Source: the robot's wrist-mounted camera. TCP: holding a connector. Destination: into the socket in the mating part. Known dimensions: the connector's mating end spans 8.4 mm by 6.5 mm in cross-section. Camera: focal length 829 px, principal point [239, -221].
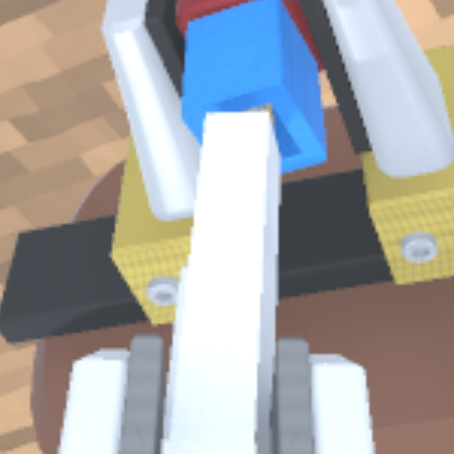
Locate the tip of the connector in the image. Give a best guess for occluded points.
[244, 133]

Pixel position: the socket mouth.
[255, 137]

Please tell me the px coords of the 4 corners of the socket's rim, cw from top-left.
[207, 121], [270, 102], [302, 153], [242, 170]

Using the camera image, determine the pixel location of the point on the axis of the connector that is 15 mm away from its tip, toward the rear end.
[233, 289]

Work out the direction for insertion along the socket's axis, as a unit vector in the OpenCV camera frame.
[0.00, -0.50, 0.86]

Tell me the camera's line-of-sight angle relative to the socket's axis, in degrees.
53.7

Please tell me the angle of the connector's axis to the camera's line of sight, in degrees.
59.0

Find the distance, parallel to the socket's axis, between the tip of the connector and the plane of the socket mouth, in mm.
2.5 mm

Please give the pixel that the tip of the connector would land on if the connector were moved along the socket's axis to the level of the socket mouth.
[243, 113]

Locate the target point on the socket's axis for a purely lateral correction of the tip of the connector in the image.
[256, 158]

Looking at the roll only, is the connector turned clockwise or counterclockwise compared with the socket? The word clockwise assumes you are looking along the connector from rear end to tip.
Clockwise

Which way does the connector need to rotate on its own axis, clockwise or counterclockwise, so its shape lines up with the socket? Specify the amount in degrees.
14.6° counterclockwise

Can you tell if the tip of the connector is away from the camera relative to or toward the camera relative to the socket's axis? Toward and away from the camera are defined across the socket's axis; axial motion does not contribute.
Toward

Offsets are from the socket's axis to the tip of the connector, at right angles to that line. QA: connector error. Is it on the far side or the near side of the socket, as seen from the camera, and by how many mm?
Near side, 4.1 mm

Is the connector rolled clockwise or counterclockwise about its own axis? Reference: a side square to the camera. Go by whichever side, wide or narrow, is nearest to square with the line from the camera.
Counterclockwise

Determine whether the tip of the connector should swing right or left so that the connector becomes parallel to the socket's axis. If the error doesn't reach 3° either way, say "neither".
Left

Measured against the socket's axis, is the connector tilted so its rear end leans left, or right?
Left
